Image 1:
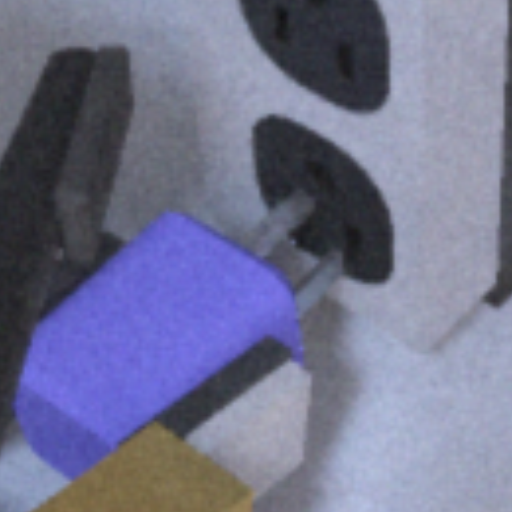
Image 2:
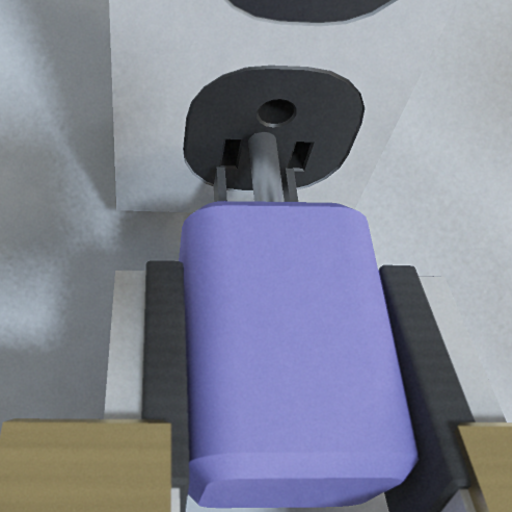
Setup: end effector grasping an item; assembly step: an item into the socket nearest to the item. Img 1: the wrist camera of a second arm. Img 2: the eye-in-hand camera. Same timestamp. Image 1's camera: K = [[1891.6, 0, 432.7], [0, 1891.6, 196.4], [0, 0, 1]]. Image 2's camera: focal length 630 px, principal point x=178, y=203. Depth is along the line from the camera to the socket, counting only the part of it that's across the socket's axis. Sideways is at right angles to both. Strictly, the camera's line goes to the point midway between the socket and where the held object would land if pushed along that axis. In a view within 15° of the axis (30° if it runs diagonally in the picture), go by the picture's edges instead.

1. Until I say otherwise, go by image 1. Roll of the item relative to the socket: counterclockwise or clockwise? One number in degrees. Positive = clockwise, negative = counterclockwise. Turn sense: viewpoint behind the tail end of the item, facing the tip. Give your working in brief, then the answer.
Across its tip, its midline runs from x=276, y=201 to x=342, y=240
Matched to the socket, that would run from x=276, y=201 to x=342, y=241
So it's rolled about 1° counterclockwise
Final answer: -1

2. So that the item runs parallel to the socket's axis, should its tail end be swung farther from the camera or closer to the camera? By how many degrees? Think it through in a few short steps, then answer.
If it were straight, the item would be seen about 61° from end-on
It's seen about 63° from end-on
Its tail end leans 63 - 61 = 2° farther from the camera, so its tip points closer to the camera
Final answer: 2° closer

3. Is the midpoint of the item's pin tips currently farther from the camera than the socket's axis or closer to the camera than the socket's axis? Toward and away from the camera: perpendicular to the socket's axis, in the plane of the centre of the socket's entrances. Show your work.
Image 1: tip at x=308, y=221, socket at x=321, y=202
Image 2: tip at x=256, y=159, socket at x=270, y=136
Let g be the gap along the axis, d the offset away from image 1's camera, and s the offset downward in image 1
s ≈ 0.9 mm
In image 1 it looks 3.6 mm out along the axis: 0.87 g + 0.49 d = 3.6
In image 2 it looks -2.9 mm across the axis (right is positive): -0.72 d + 0.69 s = -2.9
Solving: g = 1.4 mm, d = 4.9 mm
Final answer: Farther

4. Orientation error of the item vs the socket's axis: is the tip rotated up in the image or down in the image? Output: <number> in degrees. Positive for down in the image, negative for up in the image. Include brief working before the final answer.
Tip at x=308, y=221
50 mm back along its center line: x=96, y=425
If it were straight, that would be at x=91, y=415
The difference has a component of 10.7 px down in the image
At about 6.61 px/mm, that's 10.7 / 6.61 = 1.6 mm
Its tail end leans asin(1.6 / 50) = 2° that way, so its tip points up in the image
Final answer: -2

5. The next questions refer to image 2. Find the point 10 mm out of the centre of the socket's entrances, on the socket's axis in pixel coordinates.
x=275, y=181

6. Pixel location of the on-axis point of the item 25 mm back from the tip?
x=270, y=284

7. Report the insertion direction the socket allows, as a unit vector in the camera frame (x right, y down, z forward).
[-0.01, -0.81, 0.59]

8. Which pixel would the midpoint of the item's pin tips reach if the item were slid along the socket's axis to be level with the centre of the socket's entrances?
x=256, y=153

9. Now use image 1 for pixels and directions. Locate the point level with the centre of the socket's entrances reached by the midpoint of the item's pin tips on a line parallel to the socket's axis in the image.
x=314, y=216
